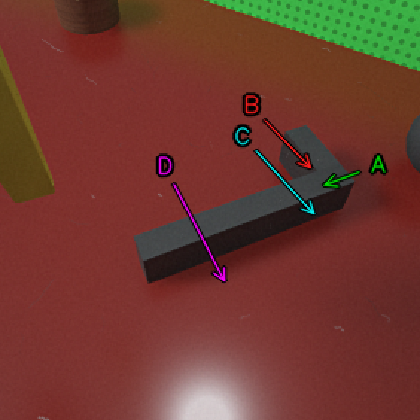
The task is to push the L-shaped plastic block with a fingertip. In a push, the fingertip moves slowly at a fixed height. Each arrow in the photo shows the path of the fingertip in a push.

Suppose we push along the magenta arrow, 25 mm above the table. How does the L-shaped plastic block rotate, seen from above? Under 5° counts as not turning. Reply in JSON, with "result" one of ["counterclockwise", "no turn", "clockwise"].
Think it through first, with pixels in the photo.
The push goes from (173, 184) to (224, 280).
In the photo, it goes mostly down.
The center of mass is at (262, 206). Projected to the push's height, it's at (264, 197).
The push's line passes left of the center of mass.
Pushing down, left of the center of mass, turns it counterclockwise.
Answer: {"result": "counterclockwise"}
